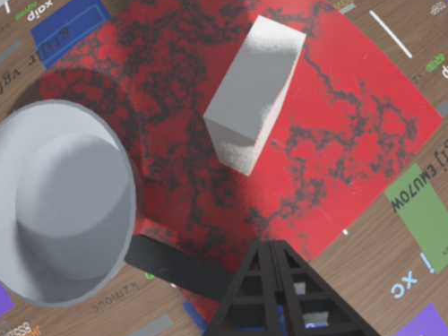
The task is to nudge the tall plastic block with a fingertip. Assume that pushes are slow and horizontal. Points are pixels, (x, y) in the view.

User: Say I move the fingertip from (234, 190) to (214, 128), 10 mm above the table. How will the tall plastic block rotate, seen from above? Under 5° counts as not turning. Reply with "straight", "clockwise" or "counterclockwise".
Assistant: clockwise
